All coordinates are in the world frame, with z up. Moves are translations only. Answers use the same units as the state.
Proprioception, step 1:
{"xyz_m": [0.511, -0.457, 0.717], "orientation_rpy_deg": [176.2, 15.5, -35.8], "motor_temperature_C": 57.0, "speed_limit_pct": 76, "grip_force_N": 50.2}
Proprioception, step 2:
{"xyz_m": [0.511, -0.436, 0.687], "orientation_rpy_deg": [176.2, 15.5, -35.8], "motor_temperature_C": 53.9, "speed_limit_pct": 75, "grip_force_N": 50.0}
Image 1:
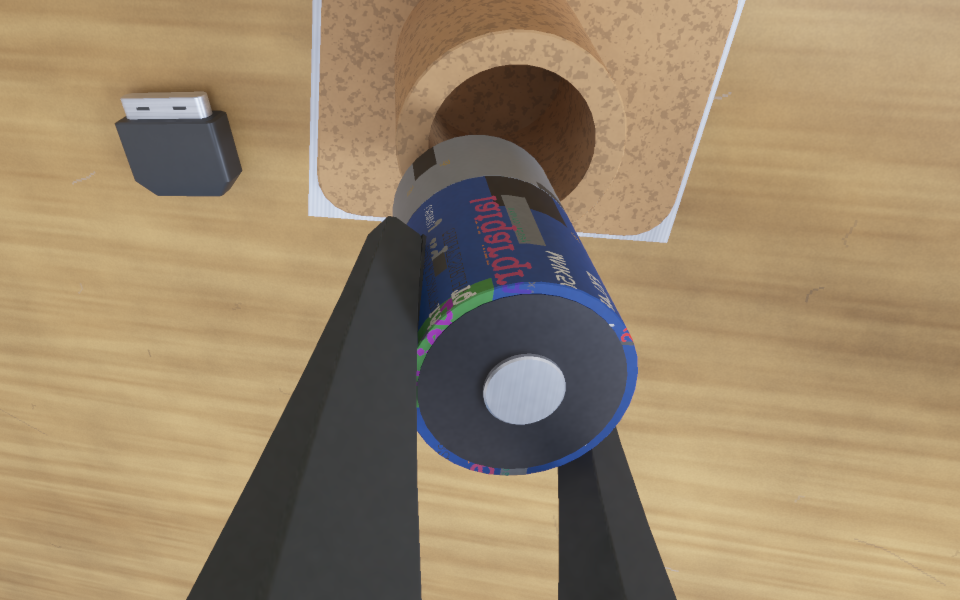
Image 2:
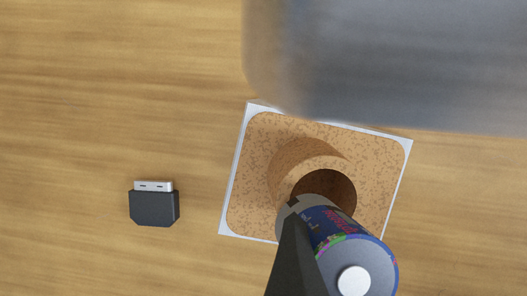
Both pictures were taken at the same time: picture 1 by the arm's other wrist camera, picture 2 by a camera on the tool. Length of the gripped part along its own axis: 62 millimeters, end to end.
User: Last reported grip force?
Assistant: 50.0 N
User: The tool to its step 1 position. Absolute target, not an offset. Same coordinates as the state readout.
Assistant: [0.511, -0.457, 0.717]
